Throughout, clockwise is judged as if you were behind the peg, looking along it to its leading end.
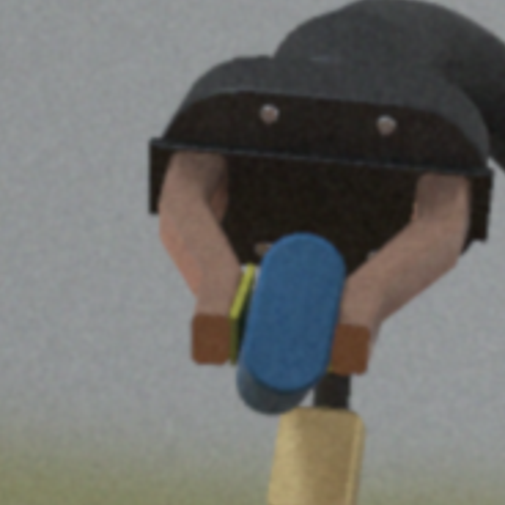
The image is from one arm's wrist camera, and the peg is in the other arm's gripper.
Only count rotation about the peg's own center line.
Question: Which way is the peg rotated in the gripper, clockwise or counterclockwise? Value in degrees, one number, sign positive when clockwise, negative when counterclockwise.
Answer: -5
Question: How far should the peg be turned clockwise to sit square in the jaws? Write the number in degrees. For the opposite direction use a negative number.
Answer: +5
